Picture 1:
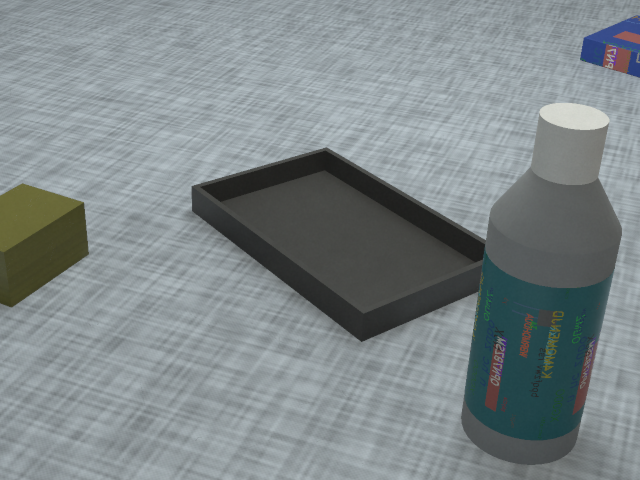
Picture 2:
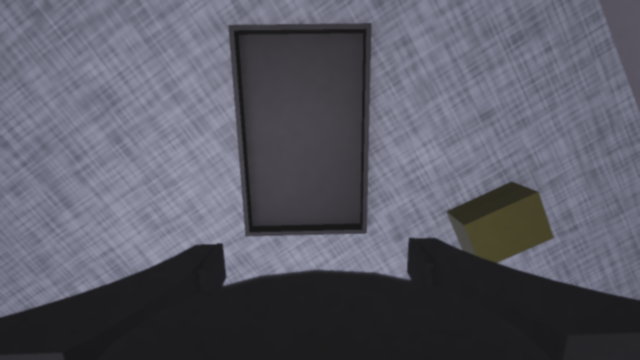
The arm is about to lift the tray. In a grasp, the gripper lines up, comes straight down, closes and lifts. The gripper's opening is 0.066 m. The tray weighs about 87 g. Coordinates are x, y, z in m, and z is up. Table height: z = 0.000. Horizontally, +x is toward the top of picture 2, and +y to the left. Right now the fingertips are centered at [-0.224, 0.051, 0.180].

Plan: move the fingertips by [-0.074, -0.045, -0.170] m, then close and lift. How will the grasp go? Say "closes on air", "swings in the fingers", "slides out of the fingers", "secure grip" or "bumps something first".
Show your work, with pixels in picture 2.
Open fingertips: [327, 241] and [395, 239]
Their height above the table: 0.009 m
Way in: clear.
Between the pads: nothing. They close 0.005 m to the side of it.
Answer: closes on air
